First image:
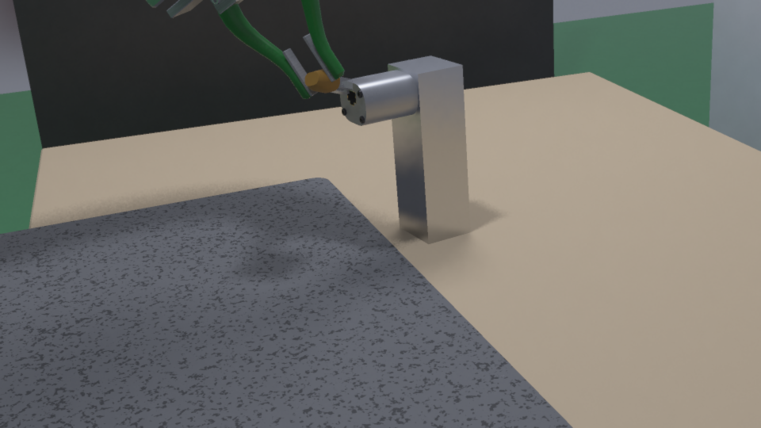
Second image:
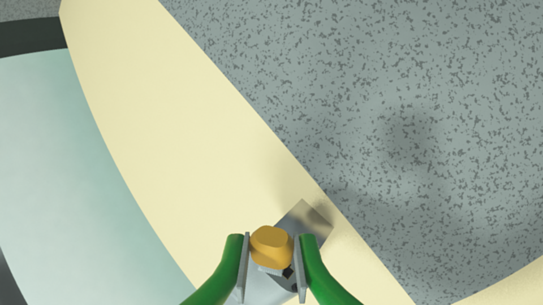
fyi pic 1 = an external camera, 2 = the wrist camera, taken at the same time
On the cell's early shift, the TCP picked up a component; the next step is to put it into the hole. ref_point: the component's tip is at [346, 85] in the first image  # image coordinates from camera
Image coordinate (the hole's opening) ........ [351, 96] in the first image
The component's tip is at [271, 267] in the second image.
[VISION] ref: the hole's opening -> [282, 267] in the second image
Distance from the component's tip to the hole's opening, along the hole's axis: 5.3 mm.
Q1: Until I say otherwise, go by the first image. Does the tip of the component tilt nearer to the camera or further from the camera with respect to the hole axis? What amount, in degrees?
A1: further, 24°
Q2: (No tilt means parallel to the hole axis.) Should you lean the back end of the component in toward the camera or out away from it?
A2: away
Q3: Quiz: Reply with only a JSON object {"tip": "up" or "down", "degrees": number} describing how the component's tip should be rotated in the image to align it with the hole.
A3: {"tip": "up", "degrees": 15}
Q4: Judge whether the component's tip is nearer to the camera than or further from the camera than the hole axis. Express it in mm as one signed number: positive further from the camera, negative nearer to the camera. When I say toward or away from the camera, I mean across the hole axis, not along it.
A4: -6.9
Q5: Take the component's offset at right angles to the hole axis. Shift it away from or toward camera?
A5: Away
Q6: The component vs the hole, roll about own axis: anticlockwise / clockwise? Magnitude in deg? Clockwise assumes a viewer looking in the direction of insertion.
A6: anticlockwise, 20°
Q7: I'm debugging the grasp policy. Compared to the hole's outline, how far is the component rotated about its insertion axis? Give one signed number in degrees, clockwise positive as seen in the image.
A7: -20°
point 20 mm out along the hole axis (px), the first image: [324, 102]
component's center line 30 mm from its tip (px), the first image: [314, 79]
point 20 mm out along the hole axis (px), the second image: [303, 249]
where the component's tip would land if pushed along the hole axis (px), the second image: [266, 271]
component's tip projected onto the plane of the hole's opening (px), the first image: [353, 84]
